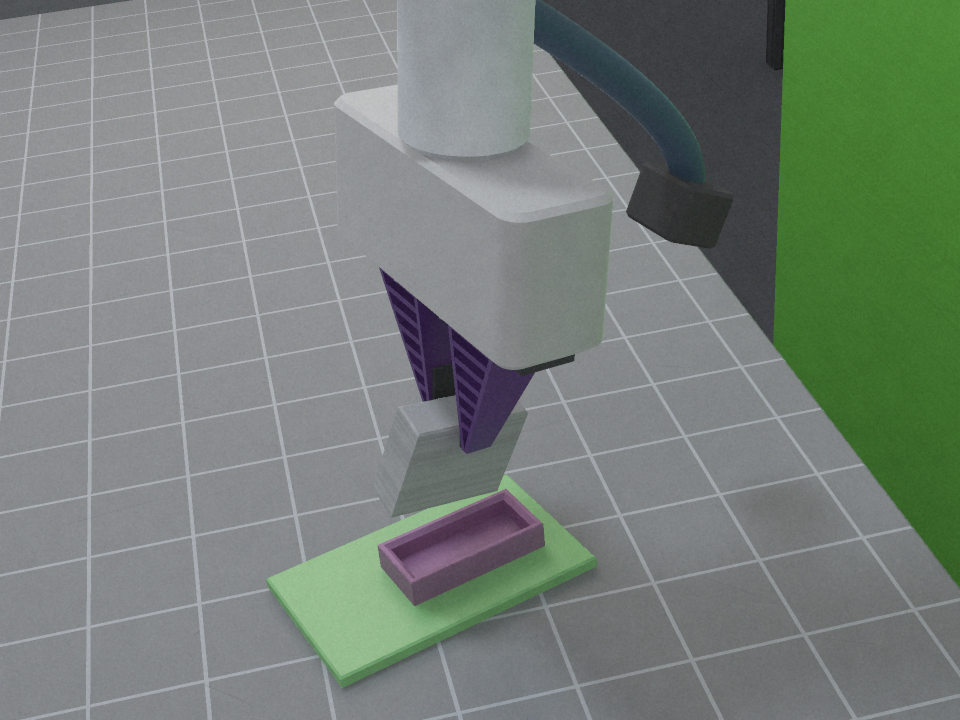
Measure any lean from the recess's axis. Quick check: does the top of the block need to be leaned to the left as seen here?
Yes.
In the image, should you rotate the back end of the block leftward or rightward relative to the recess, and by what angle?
Leftward, 19°
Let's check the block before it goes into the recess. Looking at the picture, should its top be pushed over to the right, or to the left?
Left
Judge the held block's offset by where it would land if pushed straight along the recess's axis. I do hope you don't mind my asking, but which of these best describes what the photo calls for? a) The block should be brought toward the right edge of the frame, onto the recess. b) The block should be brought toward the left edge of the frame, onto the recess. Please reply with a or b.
a
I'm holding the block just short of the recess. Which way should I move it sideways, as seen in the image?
Right.
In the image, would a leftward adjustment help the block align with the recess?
No
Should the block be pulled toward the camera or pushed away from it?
pushed
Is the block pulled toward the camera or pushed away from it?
pulled
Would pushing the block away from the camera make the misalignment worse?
No
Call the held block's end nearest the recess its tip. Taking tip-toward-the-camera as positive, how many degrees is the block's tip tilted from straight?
-10 degrees
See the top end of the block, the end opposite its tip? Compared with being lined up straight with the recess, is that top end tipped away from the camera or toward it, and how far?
Toward the camera, 10 degrees.
